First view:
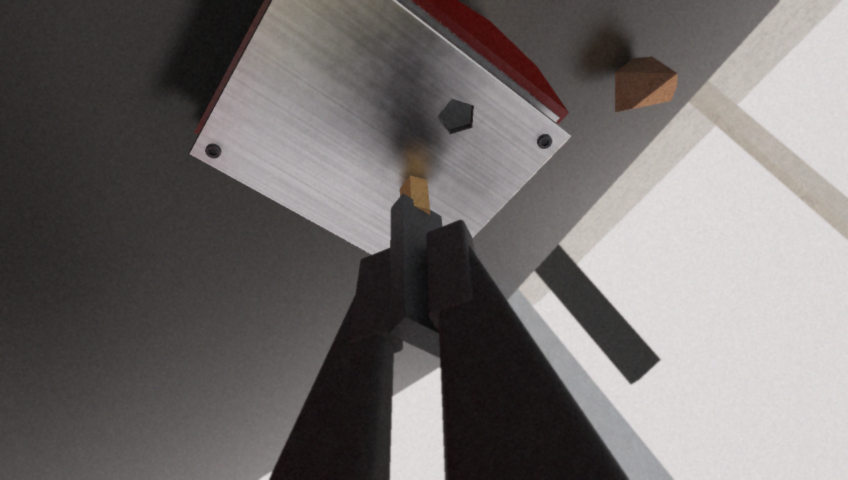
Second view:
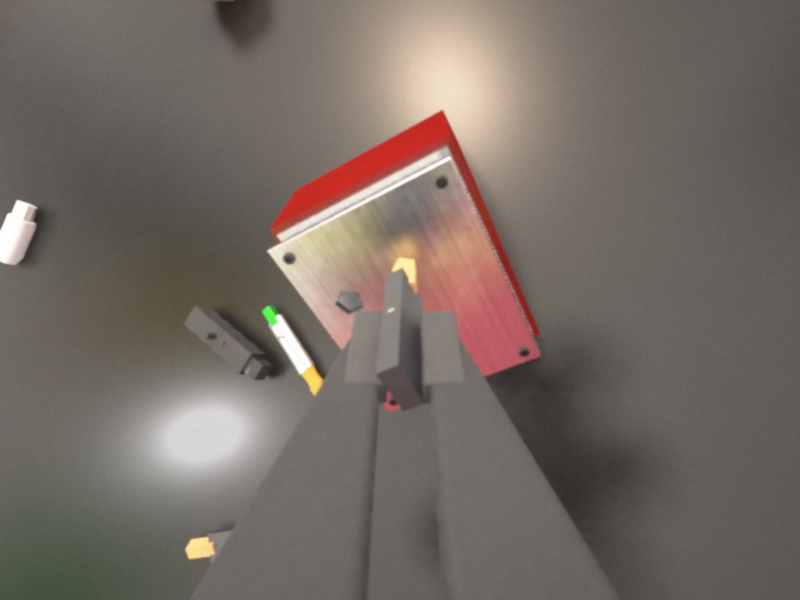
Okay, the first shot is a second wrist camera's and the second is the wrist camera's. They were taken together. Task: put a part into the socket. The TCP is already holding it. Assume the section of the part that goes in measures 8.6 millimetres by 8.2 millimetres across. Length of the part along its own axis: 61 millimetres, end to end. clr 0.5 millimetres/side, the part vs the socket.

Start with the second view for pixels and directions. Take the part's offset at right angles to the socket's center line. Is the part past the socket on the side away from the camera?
No

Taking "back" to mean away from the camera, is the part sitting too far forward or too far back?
too far forward

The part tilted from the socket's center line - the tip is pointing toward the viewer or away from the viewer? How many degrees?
0 deg

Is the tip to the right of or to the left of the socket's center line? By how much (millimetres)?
Right, 18 mm

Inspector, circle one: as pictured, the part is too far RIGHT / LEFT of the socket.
Right
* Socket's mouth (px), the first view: (456, 116)
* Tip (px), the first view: (414, 187)
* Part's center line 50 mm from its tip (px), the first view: (421, 301)
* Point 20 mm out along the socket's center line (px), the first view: (464, 148)
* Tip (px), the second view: (405, 267)
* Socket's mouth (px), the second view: (349, 302)
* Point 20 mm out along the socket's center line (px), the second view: (342, 335)
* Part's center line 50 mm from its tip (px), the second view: (401, 359)
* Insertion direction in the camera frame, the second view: [0.01, -0.54, 0.84]
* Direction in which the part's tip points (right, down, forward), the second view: [0.02, -0.53, 0.85]
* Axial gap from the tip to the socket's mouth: 1 mm
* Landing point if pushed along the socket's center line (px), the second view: (405, 266)
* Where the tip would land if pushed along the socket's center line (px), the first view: (414, 186)

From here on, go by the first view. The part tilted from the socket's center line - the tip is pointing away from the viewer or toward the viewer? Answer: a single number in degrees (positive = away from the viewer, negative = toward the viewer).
0
